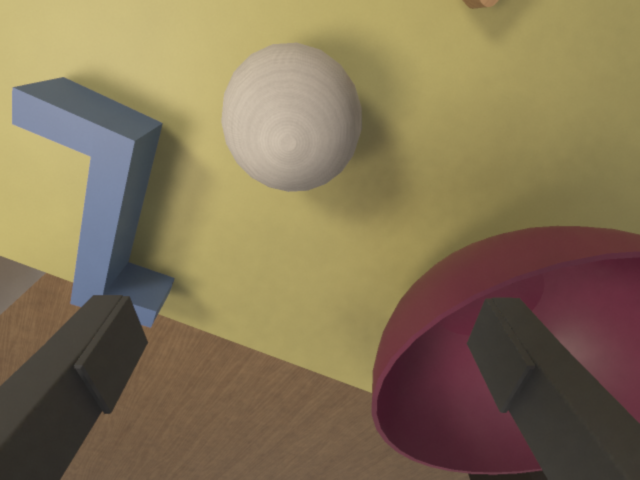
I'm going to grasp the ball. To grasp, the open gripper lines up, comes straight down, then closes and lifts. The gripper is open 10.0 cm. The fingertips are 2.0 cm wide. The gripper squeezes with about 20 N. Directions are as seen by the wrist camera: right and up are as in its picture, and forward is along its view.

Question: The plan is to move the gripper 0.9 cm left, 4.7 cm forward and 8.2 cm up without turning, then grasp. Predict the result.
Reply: It's held firmly, and lifts cleanly.

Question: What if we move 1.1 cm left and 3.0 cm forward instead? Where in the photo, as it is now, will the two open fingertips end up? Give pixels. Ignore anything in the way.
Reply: (155, 300) and (410, 302)

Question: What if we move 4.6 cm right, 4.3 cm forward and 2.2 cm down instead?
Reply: (303, 345) and (533, 346)
